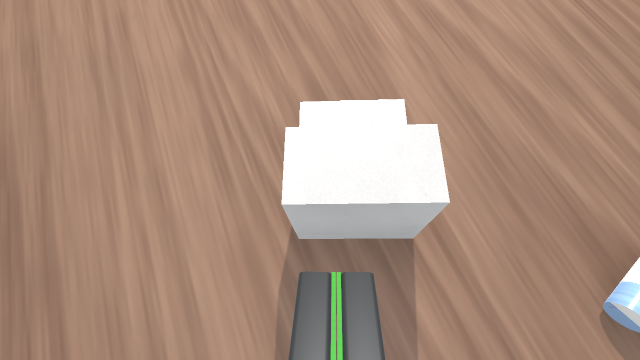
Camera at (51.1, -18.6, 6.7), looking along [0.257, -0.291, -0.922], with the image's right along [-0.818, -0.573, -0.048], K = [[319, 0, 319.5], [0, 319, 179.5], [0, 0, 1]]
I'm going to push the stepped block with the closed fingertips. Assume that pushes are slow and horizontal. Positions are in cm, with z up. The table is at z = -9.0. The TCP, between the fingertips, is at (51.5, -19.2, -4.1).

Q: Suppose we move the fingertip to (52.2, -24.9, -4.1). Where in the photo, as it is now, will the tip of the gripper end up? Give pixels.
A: (405, 147)

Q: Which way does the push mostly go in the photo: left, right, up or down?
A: up

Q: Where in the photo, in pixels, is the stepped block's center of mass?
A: (356, 175)

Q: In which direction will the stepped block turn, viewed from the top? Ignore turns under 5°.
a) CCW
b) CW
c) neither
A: a

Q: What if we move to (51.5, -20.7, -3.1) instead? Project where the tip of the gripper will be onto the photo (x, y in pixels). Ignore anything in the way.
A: (363, 245)

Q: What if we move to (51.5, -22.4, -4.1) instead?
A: (386, 210)

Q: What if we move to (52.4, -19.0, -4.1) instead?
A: (311, 277)
